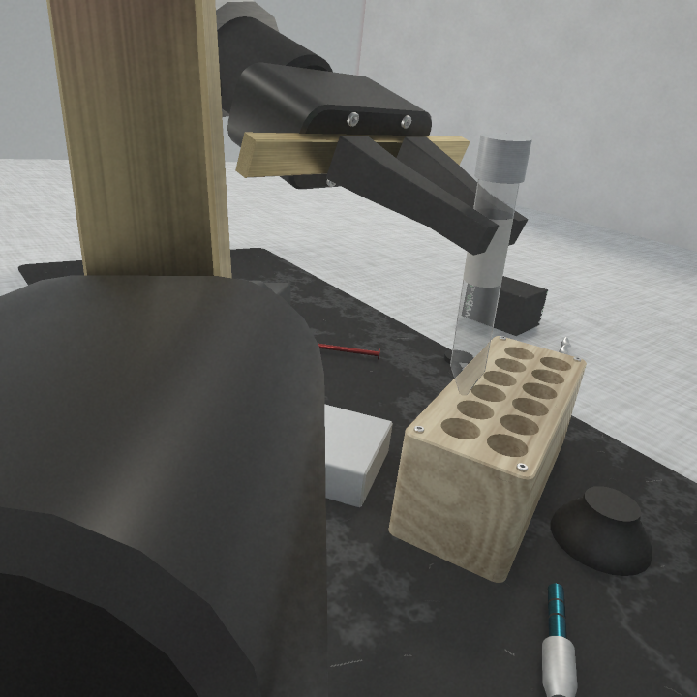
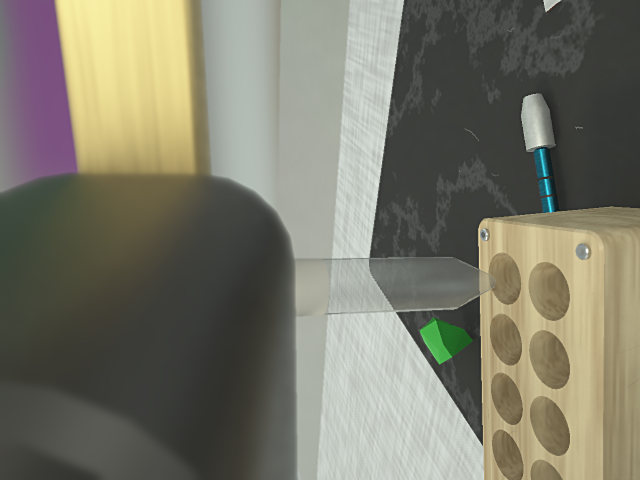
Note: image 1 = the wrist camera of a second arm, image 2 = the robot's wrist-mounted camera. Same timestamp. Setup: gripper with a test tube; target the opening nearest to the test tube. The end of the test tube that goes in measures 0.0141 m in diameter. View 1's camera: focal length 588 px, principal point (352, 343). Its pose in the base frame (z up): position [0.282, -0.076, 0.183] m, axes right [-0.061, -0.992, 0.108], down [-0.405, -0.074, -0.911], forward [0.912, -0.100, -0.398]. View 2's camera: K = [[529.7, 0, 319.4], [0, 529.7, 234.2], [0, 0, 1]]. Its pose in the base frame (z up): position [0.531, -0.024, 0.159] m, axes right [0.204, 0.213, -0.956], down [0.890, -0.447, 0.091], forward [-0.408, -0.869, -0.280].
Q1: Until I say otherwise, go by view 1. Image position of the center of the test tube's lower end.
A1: (463, 393)
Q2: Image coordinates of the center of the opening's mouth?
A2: (460, 428)
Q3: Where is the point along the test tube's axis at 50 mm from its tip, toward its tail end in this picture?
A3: (482, 280)
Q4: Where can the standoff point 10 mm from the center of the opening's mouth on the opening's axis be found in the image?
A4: (465, 408)
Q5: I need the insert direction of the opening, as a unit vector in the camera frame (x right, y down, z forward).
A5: [-0.11, 0.91, 0.40]
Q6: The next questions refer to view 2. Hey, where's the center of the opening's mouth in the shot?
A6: (548, 291)
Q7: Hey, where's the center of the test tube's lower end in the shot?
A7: (491, 281)
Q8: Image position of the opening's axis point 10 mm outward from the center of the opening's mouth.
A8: (518, 295)
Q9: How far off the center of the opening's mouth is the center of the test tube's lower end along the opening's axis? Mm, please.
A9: 19.3 mm
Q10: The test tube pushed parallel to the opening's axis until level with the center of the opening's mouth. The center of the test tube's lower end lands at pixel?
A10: (549, 274)
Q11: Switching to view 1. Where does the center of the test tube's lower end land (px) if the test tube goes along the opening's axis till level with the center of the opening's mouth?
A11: (455, 433)
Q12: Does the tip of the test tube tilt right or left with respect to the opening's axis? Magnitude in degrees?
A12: right, 2°
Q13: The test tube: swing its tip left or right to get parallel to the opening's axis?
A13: left
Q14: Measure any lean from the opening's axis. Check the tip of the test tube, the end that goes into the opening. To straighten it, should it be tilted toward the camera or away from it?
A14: Toward the camera
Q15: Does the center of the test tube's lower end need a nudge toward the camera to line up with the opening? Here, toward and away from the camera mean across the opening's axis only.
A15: no
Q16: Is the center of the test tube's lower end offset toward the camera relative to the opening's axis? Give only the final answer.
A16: yes
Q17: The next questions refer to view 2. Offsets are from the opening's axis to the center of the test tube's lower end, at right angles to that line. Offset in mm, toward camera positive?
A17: 2.2 mm
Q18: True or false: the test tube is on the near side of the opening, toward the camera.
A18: True
